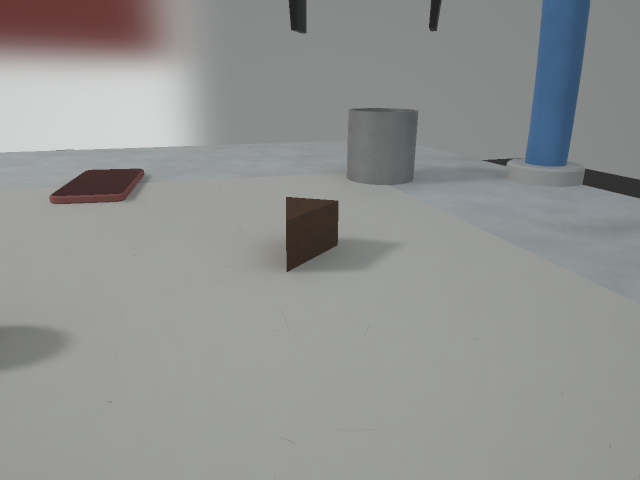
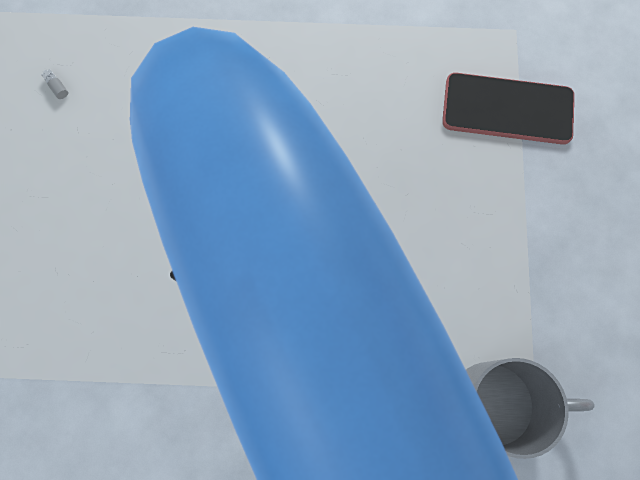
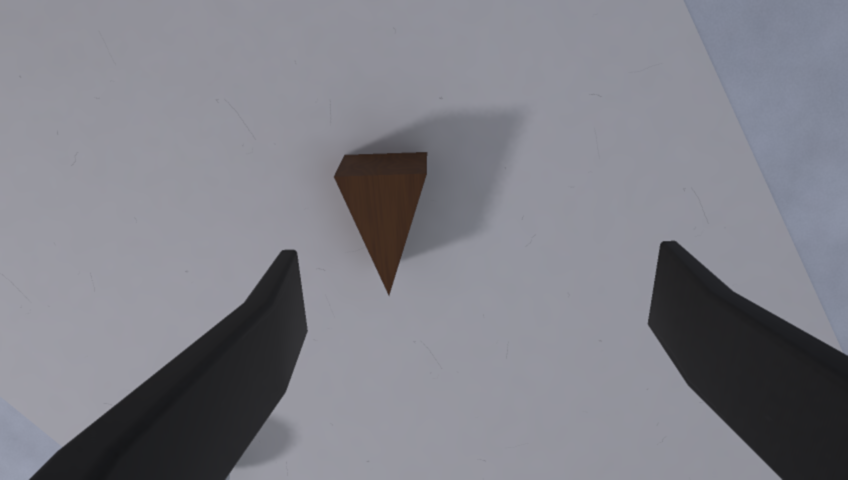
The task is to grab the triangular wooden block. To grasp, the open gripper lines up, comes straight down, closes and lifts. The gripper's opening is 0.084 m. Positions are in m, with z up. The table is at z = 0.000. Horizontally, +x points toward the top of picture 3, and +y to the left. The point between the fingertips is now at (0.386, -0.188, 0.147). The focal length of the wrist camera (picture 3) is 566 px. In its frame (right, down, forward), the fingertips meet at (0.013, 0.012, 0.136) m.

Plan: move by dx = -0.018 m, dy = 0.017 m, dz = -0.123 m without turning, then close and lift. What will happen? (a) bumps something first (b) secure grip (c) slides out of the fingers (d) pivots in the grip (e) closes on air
b

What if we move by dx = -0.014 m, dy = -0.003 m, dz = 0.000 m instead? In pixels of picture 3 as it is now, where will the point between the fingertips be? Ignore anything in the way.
(486, 337)

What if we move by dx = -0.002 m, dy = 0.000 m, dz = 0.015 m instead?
(482, 332)

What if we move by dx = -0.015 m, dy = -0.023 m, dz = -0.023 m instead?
(547, 294)

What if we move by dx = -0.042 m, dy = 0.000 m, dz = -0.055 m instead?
(460, 315)
